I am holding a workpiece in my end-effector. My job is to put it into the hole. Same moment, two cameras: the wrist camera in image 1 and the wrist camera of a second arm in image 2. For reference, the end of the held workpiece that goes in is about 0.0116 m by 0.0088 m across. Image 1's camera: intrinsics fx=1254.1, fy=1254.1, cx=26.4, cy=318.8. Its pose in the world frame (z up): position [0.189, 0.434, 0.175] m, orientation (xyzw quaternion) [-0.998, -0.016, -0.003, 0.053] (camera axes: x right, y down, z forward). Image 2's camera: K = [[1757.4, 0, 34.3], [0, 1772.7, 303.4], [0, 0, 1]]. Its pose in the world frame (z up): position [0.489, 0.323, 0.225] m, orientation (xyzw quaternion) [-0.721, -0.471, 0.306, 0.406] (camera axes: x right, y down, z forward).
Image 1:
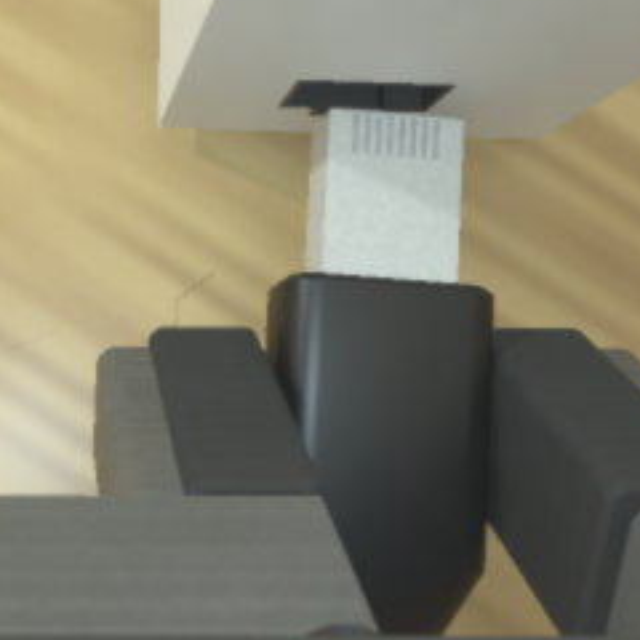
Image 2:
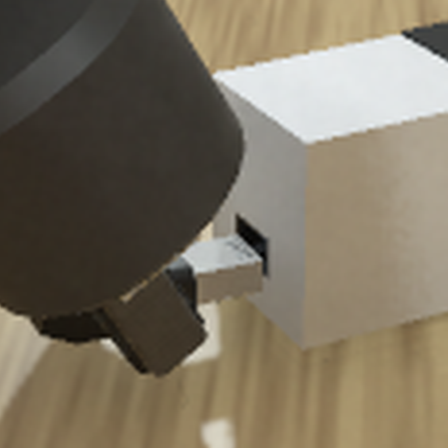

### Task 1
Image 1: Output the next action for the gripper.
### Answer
Tilt the workpiece's tail end 2 degrees right, pivoting on its leading end. Shift the workpiece 1.9 mm left and 2.8 mm to the near side. Then guide it straight in.
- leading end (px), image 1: (385, 122)
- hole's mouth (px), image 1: (364, 96)
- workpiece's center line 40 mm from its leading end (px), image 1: (364, 575)
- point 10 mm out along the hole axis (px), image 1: (363, 208)
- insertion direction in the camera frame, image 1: [0.03, -0.99, 0.11]
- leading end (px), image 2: (250, 262)
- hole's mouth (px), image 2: (251, 245)
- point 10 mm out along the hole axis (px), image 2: (205, 256)
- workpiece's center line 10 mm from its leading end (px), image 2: (202, 272)
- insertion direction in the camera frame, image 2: [0.93, -0.23, 0.30]
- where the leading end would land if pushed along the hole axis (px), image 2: (258, 260)
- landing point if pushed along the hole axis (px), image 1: (385, 104)
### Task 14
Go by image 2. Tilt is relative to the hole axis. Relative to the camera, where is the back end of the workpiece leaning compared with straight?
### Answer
Away from the camera
